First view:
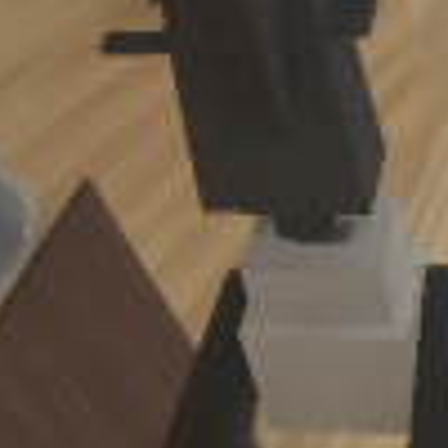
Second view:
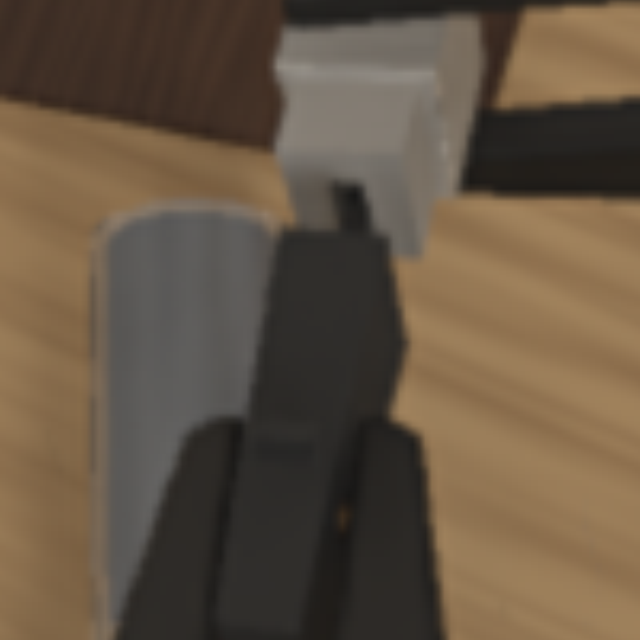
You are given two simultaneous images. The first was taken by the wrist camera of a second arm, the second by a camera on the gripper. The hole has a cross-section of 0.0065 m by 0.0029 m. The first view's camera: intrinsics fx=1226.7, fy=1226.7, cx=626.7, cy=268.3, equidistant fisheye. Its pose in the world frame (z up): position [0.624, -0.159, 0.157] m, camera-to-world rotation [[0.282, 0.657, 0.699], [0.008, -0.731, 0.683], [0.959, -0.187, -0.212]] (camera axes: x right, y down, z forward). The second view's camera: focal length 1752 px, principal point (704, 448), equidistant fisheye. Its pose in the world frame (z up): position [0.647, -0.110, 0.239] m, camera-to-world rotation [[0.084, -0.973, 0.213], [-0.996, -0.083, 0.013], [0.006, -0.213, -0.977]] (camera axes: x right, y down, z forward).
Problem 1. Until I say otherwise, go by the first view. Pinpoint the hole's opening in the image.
(319, 232)
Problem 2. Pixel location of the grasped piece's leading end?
(308, 231)
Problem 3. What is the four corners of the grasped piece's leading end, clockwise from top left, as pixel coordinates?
(282, 223), (338, 223), (334, 239), (277, 238)
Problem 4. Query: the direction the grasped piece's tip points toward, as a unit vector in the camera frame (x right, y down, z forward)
[0.00, 0.68, 0.73]
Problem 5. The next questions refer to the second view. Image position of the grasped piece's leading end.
(361, 222)
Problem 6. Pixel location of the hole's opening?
(350, 205)
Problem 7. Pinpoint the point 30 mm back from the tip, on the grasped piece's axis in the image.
(290, 553)
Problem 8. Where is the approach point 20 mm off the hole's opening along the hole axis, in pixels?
(302, 413)
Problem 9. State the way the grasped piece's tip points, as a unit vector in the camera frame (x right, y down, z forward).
[0.08, -0.88, 0.48]
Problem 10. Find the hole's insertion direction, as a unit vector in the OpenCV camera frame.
[0.08, -0.86, 0.50]
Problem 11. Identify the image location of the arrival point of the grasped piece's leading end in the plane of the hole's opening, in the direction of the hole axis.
(363, 211)
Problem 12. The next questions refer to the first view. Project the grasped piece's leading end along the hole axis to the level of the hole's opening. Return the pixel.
(309, 239)
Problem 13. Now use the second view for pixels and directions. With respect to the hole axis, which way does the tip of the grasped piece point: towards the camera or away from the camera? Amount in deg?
Towards, 1°
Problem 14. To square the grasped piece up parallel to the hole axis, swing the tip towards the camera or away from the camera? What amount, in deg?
Away, 1°
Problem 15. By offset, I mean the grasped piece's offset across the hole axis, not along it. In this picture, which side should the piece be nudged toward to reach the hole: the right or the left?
It should be nudged toward the left.
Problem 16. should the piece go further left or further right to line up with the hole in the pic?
further left
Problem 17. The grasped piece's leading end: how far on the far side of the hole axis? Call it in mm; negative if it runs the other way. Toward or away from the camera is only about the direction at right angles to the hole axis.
0
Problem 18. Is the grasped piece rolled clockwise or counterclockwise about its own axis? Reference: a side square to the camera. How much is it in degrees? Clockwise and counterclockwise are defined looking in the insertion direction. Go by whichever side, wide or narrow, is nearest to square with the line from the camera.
Unclear from this view: somewhere between 10° clockwise and 27° counterclockwise. A closer look or another angle would help.
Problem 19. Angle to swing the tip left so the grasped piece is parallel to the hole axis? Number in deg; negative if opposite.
0
